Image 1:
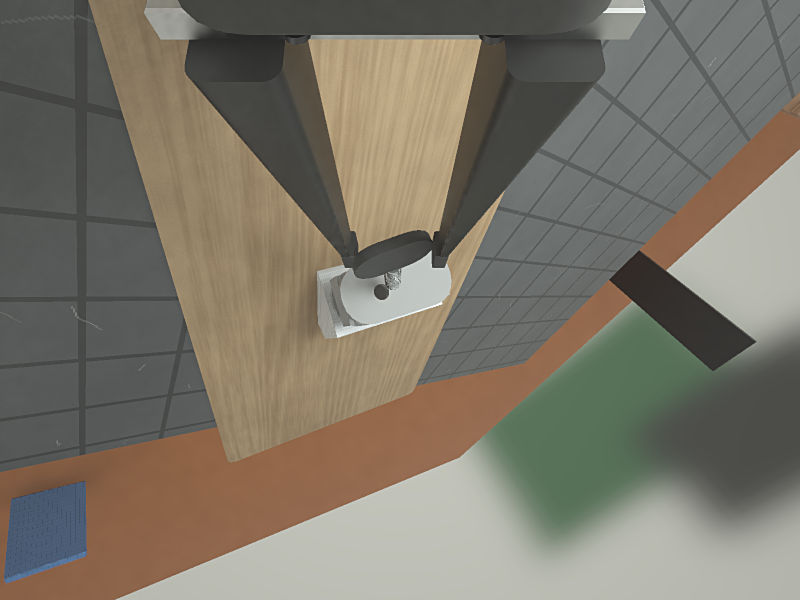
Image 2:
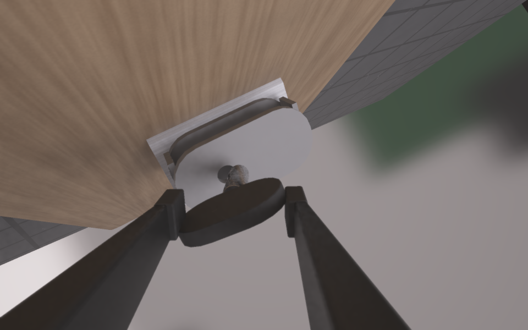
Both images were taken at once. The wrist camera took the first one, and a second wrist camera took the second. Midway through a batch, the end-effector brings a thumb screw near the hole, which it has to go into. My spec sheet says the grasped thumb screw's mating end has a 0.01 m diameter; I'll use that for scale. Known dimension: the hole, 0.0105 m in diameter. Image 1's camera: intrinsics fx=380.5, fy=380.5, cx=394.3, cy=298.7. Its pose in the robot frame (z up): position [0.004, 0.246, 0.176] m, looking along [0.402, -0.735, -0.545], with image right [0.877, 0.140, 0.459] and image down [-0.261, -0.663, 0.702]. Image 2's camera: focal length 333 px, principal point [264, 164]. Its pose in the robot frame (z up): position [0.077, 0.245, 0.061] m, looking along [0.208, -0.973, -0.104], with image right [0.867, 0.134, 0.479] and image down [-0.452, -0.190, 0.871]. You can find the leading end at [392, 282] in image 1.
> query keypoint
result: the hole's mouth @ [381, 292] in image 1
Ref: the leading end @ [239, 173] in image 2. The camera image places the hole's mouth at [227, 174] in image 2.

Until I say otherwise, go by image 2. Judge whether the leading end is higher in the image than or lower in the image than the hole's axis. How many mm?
Higher, 4.5 mm
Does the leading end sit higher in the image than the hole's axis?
Yes
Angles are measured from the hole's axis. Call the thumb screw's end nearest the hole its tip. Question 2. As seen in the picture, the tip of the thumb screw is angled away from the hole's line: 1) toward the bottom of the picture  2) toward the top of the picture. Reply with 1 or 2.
1
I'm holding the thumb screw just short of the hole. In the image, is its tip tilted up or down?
Down
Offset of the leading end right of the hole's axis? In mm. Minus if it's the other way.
+3.0
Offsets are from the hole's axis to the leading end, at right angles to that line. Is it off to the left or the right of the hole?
right
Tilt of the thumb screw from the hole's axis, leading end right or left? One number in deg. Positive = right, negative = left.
+23
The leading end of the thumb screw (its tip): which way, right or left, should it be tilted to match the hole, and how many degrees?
Left, 23°
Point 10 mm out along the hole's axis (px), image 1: [387, 289]
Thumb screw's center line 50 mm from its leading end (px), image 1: [392, 251]
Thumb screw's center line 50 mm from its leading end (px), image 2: [229, 216]
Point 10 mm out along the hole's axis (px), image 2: [233, 182]
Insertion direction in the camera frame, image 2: [-0.40, -0.37, 0.84]
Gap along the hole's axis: 11.0 mm
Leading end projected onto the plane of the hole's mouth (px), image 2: [232, 165]
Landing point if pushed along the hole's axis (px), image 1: [386, 285]
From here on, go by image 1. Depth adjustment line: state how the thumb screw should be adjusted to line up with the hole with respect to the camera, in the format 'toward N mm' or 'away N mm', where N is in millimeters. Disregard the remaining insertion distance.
toward 4.6 mm
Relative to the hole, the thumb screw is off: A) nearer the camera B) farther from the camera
B
